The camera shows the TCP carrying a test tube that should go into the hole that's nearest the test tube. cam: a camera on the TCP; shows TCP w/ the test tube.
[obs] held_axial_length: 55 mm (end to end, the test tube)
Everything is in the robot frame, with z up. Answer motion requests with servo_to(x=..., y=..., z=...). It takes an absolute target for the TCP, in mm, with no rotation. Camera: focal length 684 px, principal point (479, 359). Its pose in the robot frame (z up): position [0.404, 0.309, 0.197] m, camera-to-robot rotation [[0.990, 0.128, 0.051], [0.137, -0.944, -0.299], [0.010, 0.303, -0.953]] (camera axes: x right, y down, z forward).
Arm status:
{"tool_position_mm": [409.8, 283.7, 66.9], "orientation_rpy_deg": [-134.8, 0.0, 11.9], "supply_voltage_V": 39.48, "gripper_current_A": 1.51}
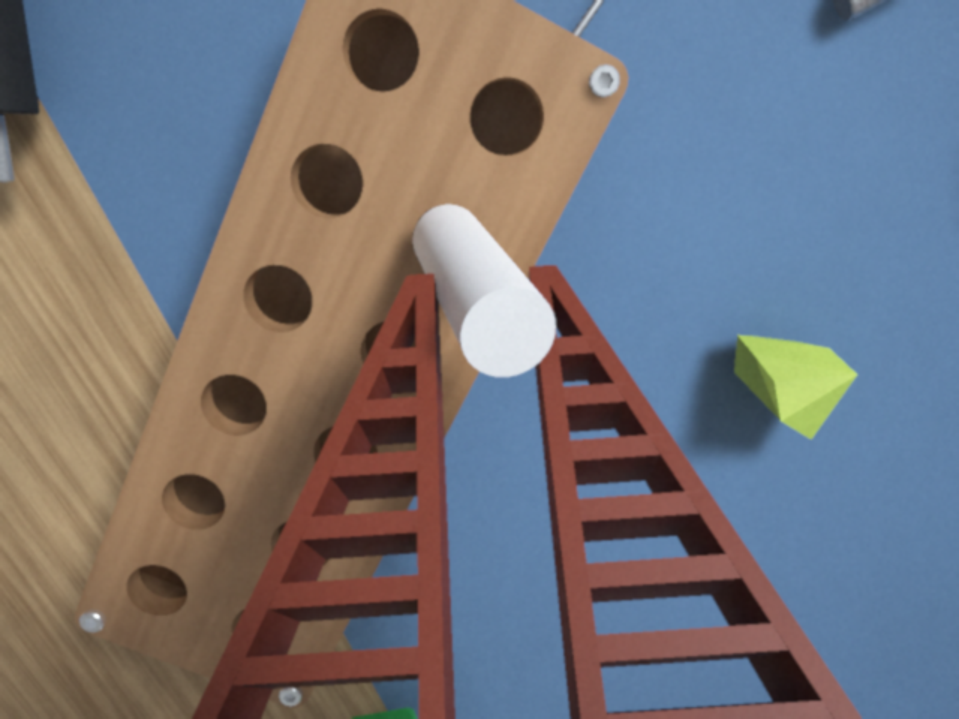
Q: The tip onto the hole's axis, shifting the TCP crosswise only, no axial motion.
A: servo_to(x=410.1, y=282.5, z=66.9)

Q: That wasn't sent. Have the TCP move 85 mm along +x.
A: servo_to(x=494.8, y=283.7, z=66.9)
